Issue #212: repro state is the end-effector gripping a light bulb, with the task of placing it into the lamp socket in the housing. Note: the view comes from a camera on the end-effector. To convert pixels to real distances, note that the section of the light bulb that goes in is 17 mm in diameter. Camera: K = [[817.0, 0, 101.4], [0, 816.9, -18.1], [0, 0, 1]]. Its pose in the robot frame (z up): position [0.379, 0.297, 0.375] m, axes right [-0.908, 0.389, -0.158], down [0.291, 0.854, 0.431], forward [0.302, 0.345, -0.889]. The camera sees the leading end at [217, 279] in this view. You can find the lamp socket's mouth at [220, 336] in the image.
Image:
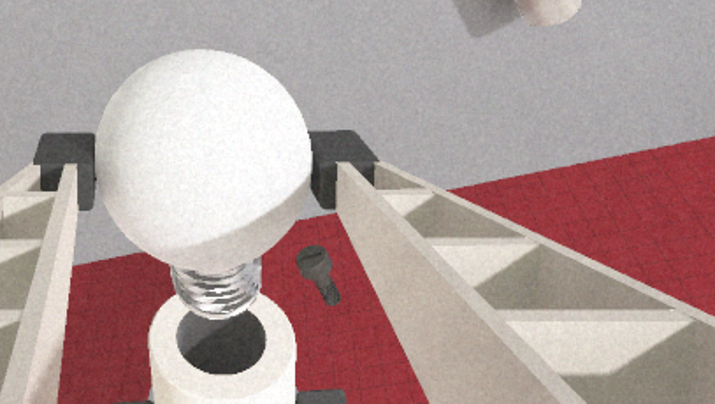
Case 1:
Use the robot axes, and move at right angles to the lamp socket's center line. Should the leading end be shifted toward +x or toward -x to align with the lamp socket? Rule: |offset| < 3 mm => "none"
none
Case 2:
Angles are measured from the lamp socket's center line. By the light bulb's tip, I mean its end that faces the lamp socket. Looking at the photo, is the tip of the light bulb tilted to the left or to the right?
To the right.
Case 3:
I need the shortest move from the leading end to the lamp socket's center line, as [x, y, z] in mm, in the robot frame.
[-0.2, 0.1, 0.3]
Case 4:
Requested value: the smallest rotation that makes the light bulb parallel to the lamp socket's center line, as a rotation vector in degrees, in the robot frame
[14, -5, -1]
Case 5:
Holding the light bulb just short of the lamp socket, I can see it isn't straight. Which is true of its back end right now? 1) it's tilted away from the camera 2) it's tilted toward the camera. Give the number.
2
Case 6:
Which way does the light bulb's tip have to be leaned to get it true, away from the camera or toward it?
Toward
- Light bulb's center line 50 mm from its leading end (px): [194, 105]
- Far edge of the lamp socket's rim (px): [219, 301]
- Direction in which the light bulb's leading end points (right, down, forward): [0.16, 0.76, 0.64]
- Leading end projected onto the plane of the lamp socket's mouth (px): [219, 335]
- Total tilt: 15°
